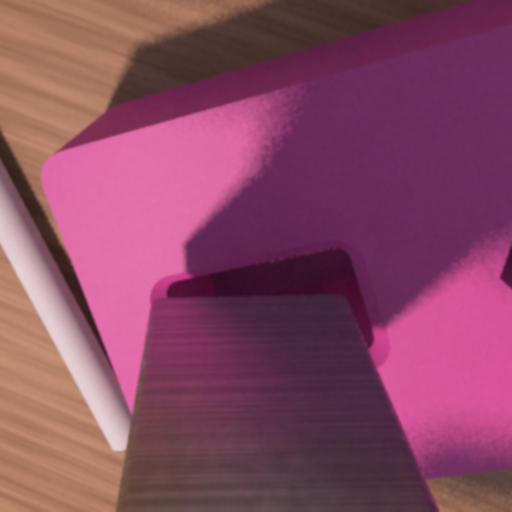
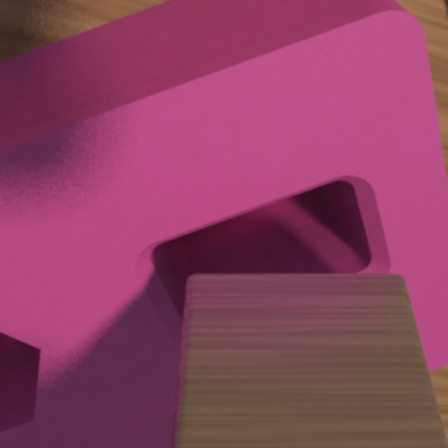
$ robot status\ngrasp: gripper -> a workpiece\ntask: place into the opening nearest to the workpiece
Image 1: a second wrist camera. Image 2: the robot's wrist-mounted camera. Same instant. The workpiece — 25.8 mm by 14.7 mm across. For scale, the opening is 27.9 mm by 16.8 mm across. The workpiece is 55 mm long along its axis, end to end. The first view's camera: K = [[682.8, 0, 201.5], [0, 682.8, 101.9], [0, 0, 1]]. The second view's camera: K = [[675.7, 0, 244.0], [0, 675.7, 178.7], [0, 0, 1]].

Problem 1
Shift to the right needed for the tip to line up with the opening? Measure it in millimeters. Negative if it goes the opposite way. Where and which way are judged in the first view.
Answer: 1.9
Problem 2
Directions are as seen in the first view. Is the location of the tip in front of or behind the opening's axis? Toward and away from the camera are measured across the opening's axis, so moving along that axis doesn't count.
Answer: In front
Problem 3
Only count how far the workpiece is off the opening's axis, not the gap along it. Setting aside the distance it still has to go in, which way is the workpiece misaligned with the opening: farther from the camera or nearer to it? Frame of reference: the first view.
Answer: Nearer
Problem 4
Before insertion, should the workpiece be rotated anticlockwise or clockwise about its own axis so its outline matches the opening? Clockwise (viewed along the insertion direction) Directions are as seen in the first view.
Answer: Anticlockwise
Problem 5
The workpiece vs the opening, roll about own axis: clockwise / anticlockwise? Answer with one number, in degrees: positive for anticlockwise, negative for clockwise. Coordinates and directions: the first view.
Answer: -17
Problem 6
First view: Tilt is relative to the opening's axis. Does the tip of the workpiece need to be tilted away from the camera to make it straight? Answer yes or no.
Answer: no
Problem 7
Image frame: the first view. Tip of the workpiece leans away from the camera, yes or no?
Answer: Yes
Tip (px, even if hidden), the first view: (249, 344)
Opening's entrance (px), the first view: (266, 323)
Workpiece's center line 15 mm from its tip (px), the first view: (257, 415)
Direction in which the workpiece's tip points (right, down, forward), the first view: [0.01, -0.18, 0.98]
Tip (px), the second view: (293, 310)
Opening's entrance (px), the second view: (268, 268)
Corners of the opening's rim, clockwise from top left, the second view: (145, 259), (356, 183), (379, 276), (190, 343)
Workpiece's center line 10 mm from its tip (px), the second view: (298, 378)
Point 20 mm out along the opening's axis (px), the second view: (307, 389)
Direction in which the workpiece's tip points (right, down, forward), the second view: [0.00, -0.61, 0.79]
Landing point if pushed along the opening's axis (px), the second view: (280, 272)
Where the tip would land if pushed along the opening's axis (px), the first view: (255, 315)
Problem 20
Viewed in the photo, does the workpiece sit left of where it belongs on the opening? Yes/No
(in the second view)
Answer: No
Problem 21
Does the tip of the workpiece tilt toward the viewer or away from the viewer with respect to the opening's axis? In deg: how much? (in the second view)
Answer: 1° toward
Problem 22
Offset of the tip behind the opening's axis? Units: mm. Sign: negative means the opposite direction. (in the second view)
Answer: 1.5
